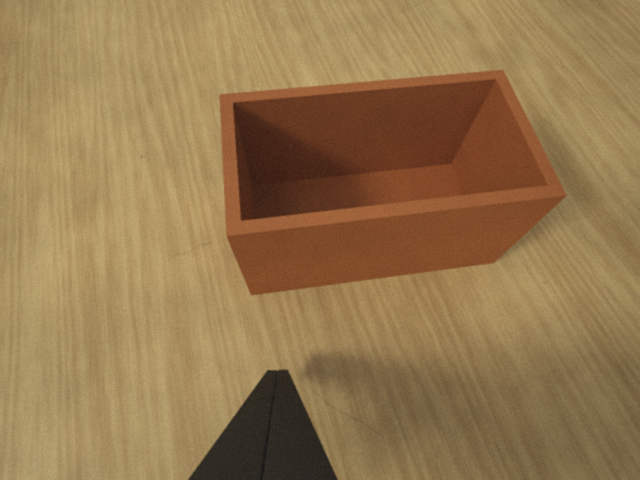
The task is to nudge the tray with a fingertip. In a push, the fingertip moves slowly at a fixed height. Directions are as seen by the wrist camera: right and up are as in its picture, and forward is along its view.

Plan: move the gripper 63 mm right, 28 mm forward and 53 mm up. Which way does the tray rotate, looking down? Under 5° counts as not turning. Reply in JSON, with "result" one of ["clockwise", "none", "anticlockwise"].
{"result": "anticlockwise"}
